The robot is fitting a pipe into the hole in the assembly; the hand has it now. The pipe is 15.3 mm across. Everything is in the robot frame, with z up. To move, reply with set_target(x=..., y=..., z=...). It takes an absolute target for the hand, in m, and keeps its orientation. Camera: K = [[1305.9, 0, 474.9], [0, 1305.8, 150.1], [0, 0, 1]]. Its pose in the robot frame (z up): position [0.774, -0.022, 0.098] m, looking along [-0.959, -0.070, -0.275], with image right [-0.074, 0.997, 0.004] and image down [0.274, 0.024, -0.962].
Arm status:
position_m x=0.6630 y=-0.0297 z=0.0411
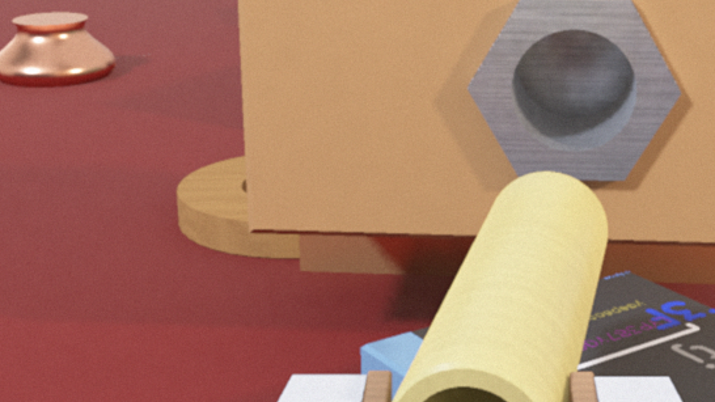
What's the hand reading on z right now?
0.0411
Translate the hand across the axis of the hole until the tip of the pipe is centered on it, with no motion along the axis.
set_target(x=0.6630, y=-0.0267, z=0.0493)
